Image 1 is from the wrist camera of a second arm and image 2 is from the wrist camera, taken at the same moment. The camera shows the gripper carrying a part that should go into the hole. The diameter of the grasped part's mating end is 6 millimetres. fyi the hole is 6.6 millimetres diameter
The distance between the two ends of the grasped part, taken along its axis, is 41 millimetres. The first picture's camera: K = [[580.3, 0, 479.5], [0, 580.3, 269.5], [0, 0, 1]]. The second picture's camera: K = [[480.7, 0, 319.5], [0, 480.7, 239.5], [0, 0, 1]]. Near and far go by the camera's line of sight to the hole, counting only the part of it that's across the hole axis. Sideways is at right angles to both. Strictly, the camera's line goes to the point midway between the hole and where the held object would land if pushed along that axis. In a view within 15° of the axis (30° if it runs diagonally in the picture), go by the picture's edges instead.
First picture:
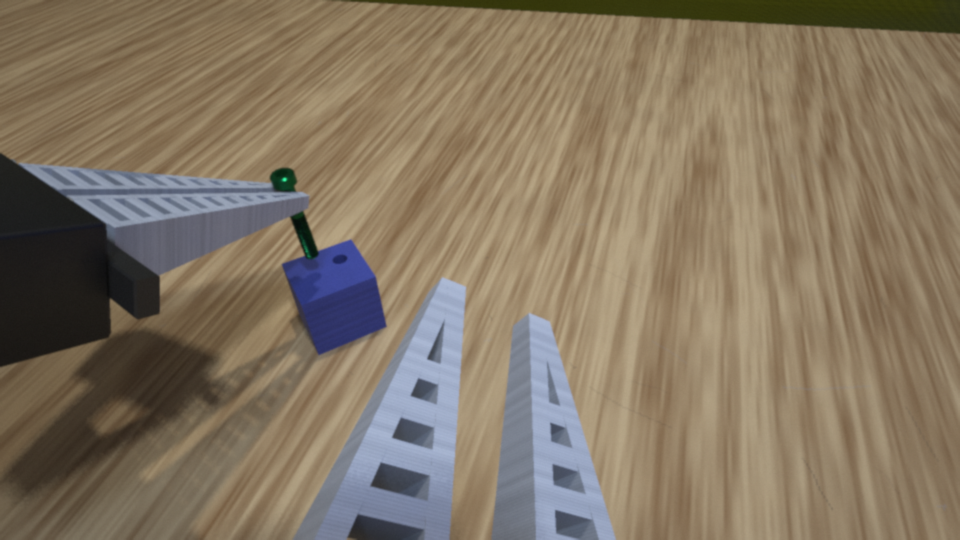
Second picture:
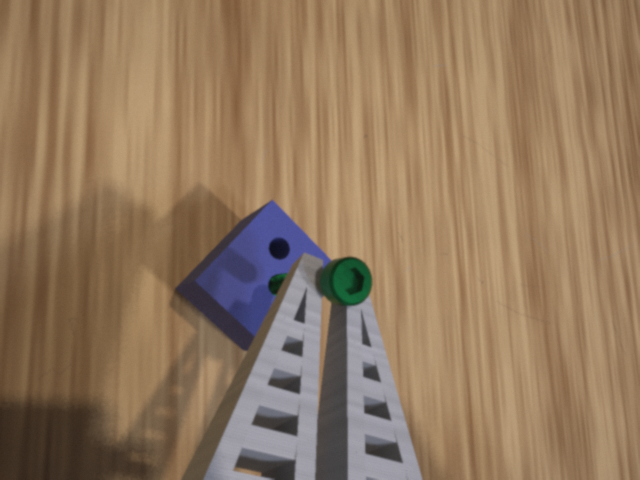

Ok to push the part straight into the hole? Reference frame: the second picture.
Not yet. Swing the part's tail end 2° up in the image and 2° away from the camera, pivoting on its leading end. Move the part 9.6 mm up in the image and 7.7 mm away from the camera. Then slide it straight in.
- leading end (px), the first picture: x=312, y=255
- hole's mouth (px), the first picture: x=339, y=259
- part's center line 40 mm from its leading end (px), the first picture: x=282, y=176
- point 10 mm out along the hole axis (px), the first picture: x=335, y=241
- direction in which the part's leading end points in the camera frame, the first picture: [0.08, 0.72, 0.69]
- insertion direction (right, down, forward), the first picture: [0.04, 0.75, 0.66]
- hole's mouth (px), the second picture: x=279, y=248
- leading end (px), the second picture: x=278, y=285
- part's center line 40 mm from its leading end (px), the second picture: x=349, y=281
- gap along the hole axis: 10.6 mm
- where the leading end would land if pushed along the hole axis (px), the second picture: x=264, y=287
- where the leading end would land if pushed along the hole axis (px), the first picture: x=317, y=273
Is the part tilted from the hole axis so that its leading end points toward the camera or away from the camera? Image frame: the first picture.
away
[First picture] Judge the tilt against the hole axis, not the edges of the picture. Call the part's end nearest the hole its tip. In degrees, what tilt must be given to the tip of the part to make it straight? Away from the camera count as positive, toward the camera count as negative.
-2°
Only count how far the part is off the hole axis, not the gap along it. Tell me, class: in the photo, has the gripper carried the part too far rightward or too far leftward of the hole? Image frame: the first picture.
It has carried it too far leftward.
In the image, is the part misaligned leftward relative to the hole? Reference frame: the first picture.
Yes
